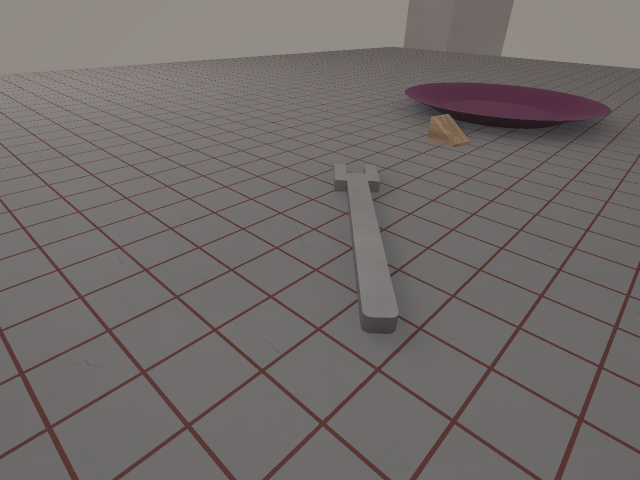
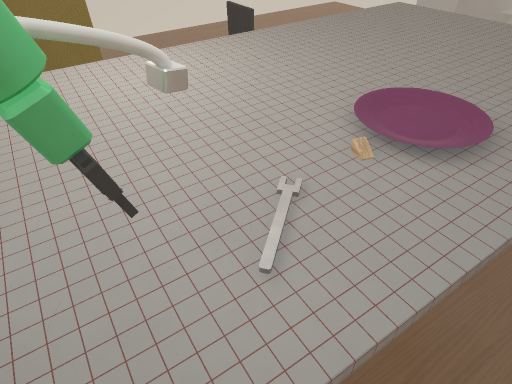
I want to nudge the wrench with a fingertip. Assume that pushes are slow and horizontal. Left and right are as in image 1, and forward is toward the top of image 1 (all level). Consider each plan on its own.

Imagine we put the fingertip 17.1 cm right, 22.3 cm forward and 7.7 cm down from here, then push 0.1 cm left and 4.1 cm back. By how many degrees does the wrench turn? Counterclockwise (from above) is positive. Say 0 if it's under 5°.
0

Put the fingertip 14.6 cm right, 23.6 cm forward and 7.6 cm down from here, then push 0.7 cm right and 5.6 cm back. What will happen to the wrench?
It slides along with almost no turn.

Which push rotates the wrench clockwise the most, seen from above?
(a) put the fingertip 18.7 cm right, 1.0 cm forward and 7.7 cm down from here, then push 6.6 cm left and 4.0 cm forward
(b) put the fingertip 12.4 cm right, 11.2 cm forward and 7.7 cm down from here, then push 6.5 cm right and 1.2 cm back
(a)
